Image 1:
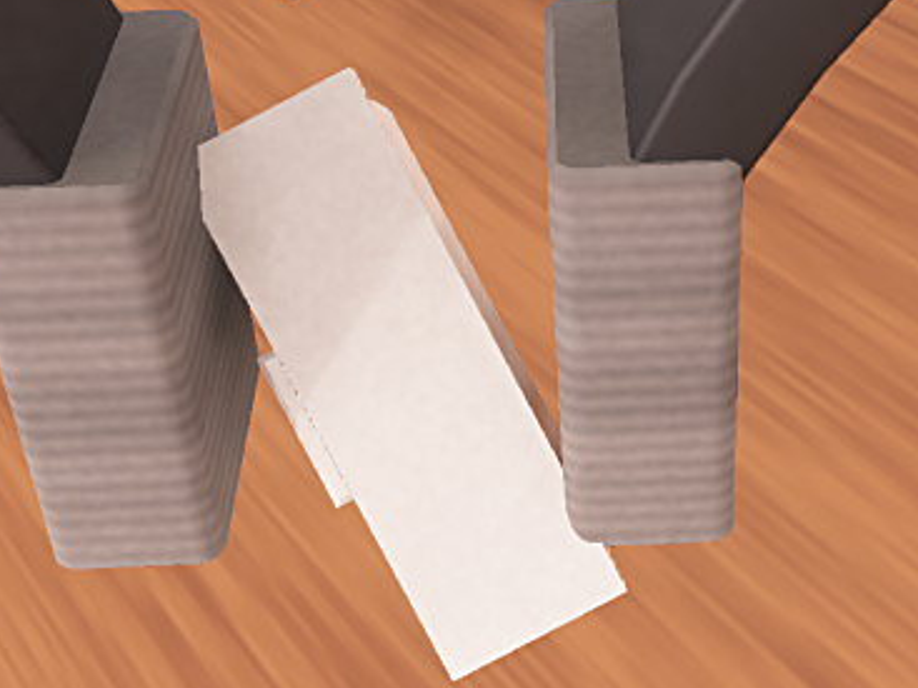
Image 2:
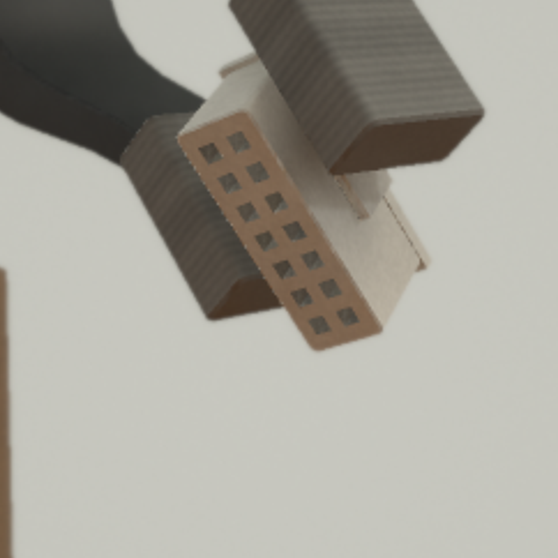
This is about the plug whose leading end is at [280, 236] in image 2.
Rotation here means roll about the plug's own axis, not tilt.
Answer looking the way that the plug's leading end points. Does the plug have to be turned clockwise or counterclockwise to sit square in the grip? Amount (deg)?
25° clockwise

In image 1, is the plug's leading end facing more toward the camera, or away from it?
Away

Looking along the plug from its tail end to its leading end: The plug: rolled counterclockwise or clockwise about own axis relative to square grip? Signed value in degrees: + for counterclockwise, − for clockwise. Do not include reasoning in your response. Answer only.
25

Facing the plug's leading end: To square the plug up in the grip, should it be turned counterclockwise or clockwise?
Counterclockwise
